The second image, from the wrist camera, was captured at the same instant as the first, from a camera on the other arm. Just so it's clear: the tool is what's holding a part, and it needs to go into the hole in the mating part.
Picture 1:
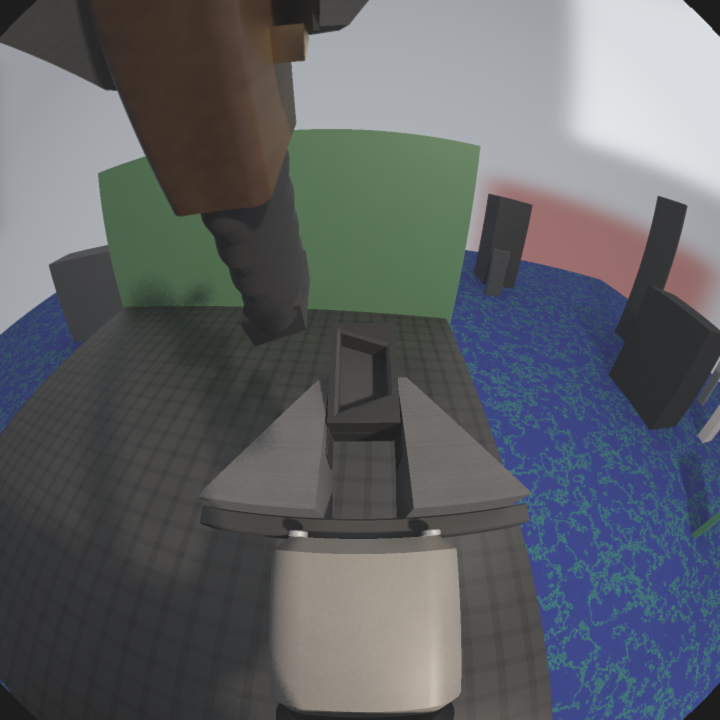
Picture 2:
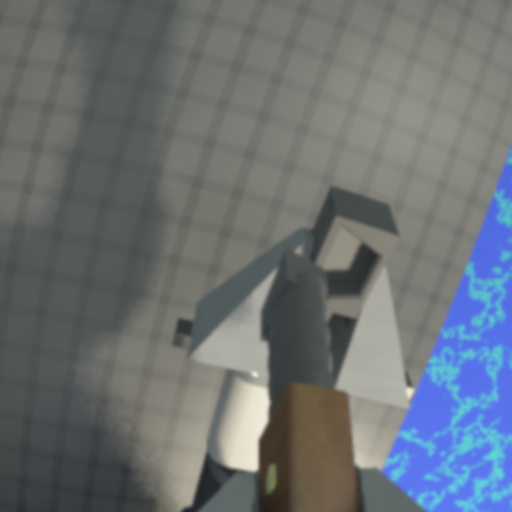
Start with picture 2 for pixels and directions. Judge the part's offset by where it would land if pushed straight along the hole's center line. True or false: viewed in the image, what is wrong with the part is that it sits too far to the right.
False
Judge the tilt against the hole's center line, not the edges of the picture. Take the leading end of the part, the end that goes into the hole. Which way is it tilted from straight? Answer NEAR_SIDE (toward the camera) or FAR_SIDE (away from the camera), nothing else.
NEAR_SIDE
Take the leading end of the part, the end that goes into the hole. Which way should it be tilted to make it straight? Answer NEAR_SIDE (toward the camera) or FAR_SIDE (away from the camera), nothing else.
FAR_SIDE
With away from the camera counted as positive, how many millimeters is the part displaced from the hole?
-13.9 mm
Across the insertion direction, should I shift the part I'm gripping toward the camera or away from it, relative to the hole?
I should shift it away from the camera.
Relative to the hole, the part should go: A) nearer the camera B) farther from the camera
B
